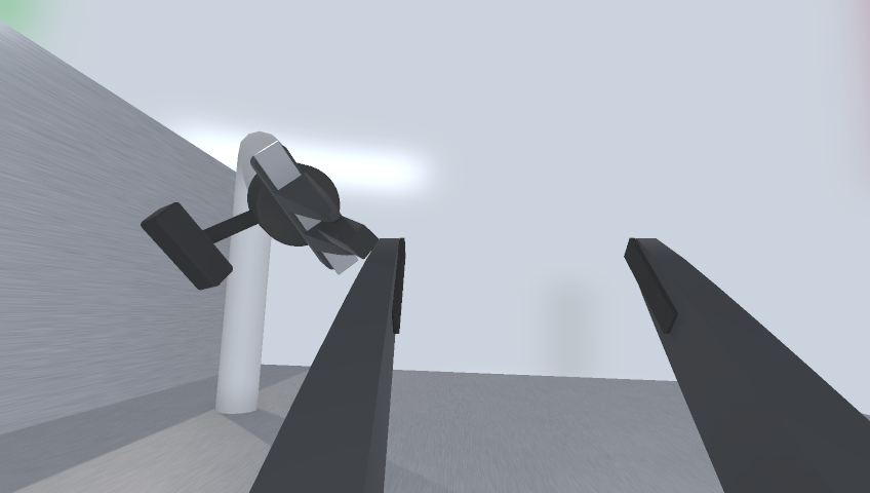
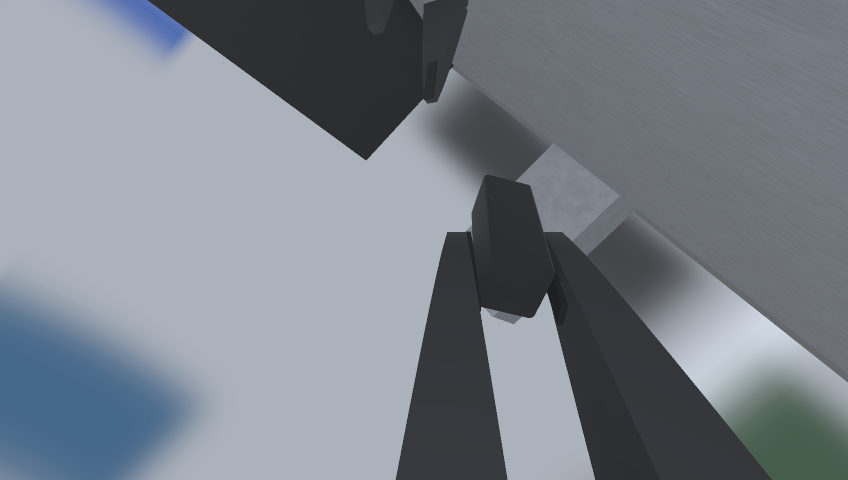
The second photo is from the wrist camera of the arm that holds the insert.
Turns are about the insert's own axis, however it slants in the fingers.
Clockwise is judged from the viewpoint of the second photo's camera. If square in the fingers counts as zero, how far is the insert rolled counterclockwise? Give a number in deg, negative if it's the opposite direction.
-14

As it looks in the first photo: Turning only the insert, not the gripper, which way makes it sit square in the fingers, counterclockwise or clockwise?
clockwise

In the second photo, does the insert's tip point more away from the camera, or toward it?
away

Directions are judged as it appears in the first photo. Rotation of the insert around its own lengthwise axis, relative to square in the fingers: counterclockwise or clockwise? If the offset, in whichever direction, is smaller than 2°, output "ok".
counterclockwise
